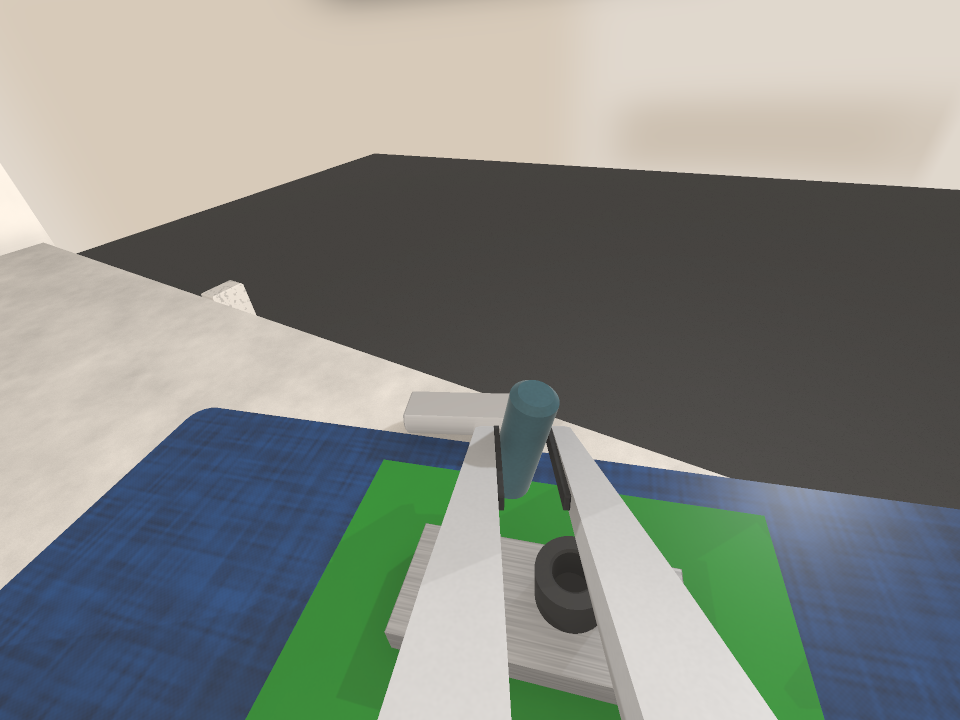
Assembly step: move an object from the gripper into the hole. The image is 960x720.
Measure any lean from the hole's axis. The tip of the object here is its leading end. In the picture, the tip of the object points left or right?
left
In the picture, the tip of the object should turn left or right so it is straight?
right
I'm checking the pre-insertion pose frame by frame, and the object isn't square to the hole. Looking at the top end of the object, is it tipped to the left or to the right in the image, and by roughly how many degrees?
To the right, about 12°
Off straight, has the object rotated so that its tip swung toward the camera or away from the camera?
Away from the camera
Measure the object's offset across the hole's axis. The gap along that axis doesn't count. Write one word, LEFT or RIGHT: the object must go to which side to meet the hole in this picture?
RIGHT
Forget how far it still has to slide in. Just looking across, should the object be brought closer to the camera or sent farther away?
closer
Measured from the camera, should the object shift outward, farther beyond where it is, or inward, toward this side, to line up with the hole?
Inward
